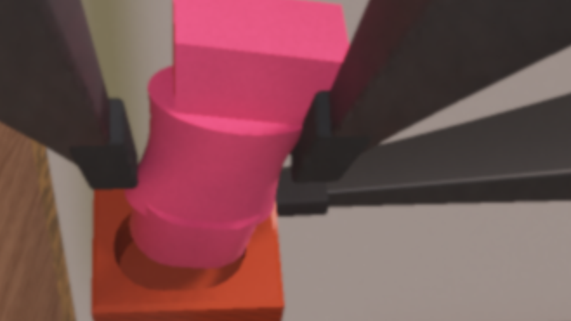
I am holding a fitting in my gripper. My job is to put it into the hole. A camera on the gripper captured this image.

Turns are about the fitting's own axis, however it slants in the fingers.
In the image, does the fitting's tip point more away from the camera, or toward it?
Away

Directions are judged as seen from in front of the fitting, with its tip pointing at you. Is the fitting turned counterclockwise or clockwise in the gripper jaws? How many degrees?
0 degrees
